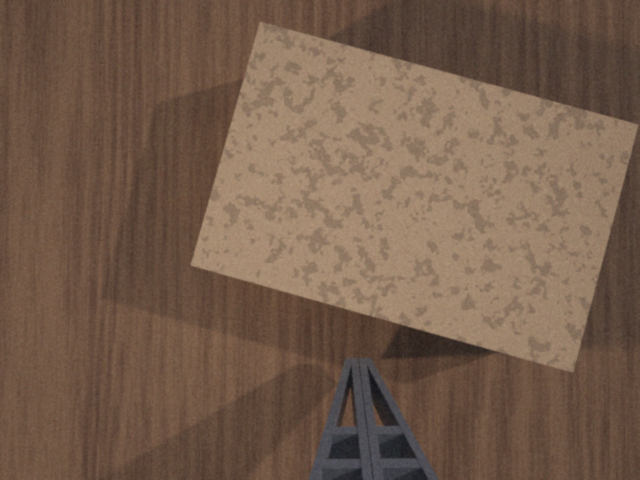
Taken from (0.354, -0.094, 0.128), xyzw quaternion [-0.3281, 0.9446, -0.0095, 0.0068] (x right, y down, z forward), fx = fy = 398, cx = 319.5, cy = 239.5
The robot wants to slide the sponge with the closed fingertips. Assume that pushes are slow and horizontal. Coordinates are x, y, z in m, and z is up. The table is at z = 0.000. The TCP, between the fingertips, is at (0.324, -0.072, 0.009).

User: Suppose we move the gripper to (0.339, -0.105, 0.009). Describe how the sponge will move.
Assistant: It slides along with almost no turn.

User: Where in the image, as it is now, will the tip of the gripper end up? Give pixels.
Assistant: (385, 252)
